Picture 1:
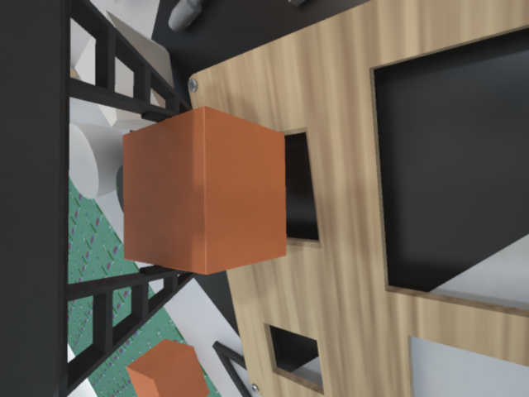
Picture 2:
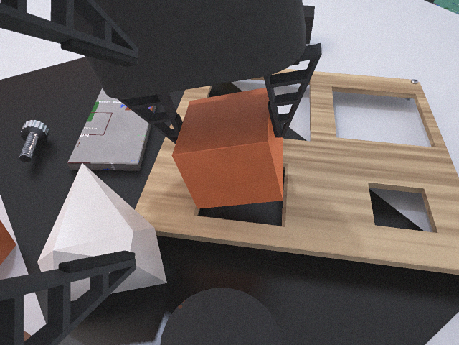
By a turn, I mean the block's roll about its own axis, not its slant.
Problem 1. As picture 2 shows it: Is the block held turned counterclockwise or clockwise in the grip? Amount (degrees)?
Counterclockwise, 2 degrees

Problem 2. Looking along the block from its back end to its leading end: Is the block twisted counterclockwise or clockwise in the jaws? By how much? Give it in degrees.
Counterclockwise, 2 degrees

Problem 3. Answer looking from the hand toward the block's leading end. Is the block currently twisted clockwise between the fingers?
No
